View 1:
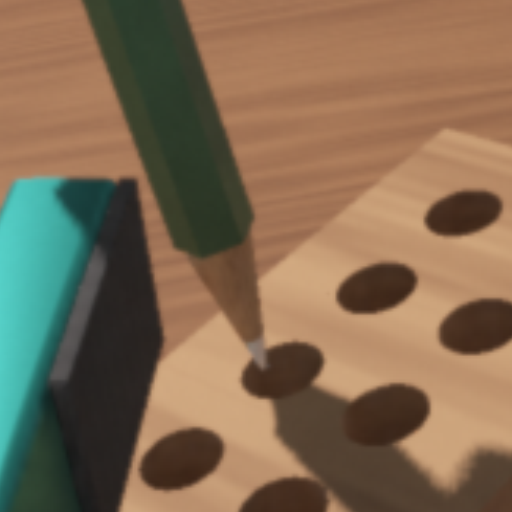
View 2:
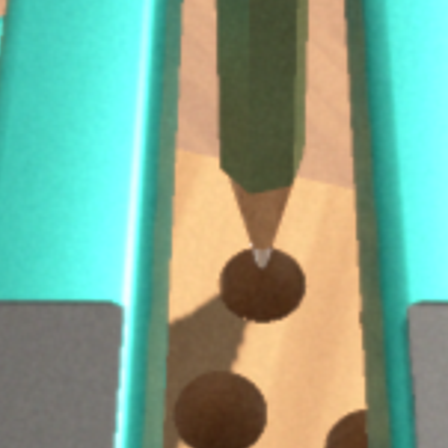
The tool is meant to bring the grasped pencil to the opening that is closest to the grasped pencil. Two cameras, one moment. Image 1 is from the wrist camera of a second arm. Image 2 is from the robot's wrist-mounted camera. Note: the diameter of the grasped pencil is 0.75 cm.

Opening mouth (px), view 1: (282, 369)
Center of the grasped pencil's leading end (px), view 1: (263, 366)
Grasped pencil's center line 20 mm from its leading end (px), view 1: (198, 188)
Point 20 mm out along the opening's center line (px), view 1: (218, 191)
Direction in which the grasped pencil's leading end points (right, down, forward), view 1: [0.18, 0.76, 0.62]
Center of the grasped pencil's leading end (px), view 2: (262, 264)
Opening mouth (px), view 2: (262, 284)
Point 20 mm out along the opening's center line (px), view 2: (262, 144)
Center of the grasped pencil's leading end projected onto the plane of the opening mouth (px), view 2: (262, 265)
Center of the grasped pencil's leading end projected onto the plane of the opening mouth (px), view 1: (264, 367)
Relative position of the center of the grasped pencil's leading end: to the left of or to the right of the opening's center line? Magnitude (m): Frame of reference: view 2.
0.0000 m
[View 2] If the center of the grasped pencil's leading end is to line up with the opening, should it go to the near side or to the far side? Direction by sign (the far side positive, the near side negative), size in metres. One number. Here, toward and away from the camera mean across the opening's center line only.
-0.0020
